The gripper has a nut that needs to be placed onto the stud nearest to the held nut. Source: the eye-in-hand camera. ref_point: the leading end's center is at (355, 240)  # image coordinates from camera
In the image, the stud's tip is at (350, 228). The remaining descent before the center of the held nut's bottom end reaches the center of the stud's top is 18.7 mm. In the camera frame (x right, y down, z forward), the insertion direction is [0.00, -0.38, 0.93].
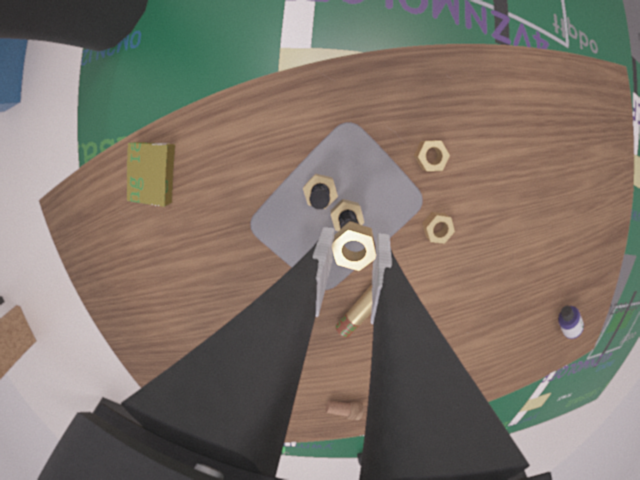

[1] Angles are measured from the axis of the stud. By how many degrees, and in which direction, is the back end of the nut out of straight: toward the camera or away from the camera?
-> 5.1°, away from the camera
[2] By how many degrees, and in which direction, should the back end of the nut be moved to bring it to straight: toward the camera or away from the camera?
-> 5.1°, toward the camera
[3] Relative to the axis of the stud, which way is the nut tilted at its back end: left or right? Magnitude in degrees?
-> Left, 10.7°
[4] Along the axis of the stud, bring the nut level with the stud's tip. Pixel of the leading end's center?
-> (351, 228)
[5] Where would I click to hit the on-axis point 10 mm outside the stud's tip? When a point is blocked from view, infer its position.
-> (351, 234)
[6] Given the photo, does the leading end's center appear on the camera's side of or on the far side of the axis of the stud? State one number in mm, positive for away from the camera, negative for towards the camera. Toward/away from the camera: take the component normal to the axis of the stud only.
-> 0.3
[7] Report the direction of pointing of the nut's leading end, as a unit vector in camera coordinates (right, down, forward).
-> [0.16, -0.49, 0.86]
